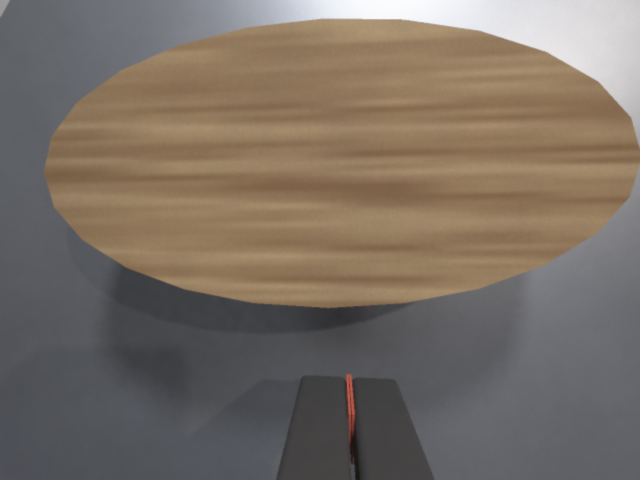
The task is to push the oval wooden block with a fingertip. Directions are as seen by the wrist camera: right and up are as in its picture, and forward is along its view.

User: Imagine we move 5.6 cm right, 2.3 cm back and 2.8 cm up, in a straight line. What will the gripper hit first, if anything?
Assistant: Nothing
